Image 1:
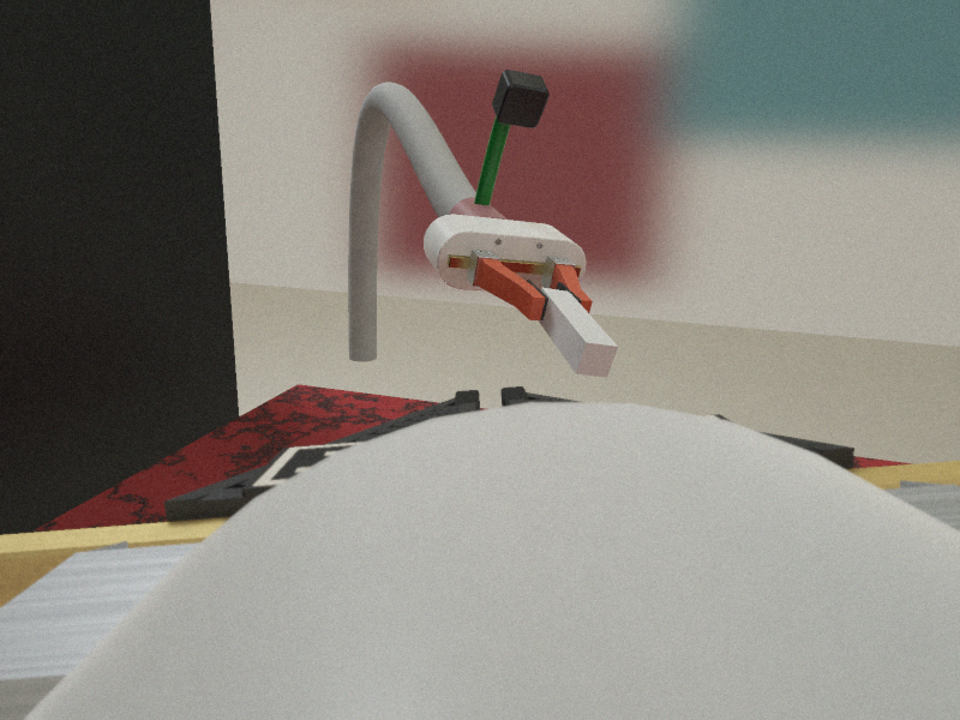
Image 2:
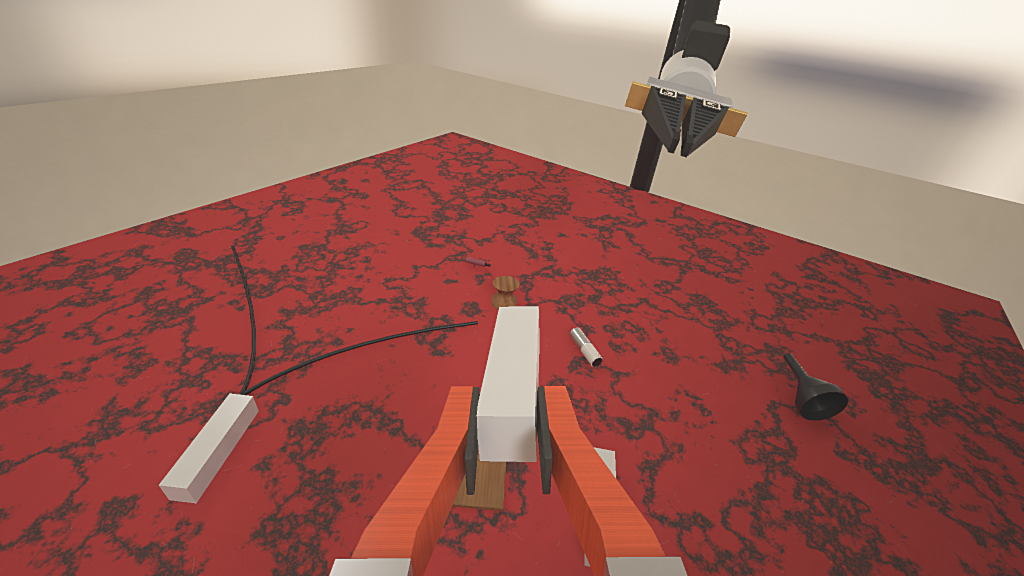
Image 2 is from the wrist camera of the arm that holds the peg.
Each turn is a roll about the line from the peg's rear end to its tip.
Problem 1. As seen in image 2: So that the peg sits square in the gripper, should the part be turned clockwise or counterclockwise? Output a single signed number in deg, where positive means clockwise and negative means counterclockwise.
2.9
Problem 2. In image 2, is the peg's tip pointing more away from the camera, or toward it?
away
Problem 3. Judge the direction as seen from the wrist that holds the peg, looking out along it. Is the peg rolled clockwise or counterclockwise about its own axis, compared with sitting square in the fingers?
counterclockwise
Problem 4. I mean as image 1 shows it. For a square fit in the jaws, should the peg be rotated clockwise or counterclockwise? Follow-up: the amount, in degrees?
2.9° counterclockwise
